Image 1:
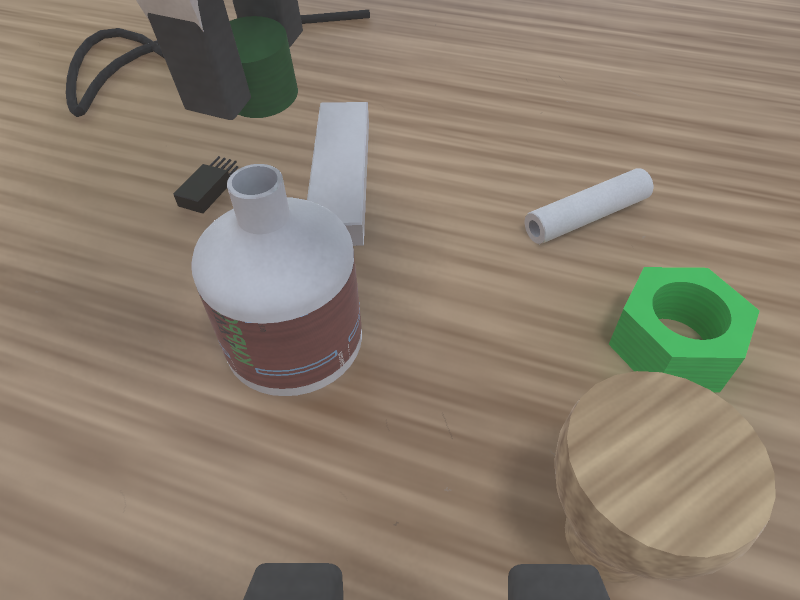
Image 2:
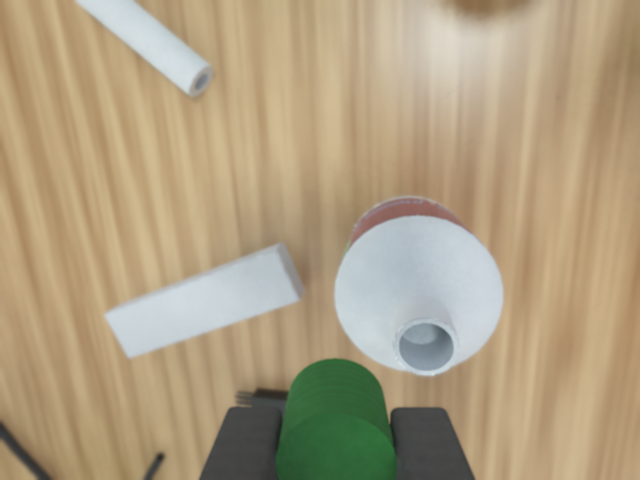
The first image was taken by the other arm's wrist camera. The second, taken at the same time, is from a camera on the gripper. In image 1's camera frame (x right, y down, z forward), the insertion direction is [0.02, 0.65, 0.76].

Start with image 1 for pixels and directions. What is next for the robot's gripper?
Swing the gripped part's rear end 3° right and 6° farther from the camera, pivoting on its leading end. Shift the gripped part 6 mm left and 16 mm closer to the camera. Then push it straight on.
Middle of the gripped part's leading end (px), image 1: (262, 94)
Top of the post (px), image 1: (254, 180)
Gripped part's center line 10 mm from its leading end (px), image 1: (251, 56)
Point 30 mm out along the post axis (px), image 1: (223, 54)
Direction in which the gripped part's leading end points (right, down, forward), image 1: [0.03, 0.55, 0.83]
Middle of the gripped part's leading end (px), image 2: (335, 400)
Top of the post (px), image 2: (426, 347)
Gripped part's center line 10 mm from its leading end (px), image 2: (335, 443)
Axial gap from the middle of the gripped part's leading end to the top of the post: 11 mm
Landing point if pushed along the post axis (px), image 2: (342, 363)
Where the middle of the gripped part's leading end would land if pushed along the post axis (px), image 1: (270, 136)
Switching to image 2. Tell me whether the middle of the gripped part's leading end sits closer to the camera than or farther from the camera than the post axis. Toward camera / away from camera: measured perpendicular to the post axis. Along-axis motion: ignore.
Farther
